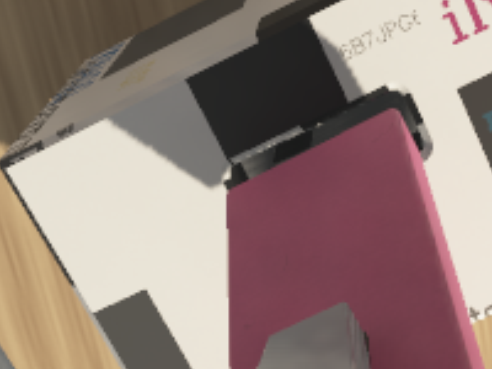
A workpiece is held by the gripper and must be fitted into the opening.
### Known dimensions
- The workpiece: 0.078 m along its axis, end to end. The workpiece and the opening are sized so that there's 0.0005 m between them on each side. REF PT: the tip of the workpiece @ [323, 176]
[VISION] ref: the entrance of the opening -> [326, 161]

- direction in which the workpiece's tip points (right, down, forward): [-0.06, -0.59, 0.80]
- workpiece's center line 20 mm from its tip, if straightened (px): [319, 224]
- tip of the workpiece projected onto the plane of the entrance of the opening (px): [324, 161]
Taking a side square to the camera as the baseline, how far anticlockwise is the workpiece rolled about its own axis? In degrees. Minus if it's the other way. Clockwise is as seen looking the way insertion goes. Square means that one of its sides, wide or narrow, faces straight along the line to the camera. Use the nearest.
18.8
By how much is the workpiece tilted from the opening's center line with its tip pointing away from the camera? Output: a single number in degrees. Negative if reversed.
-8.7
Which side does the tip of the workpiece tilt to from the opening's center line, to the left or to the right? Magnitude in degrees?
5.8° left
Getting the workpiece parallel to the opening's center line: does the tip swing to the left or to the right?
right
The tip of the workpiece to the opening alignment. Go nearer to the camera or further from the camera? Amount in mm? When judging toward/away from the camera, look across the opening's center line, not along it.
0.1 mm nearer
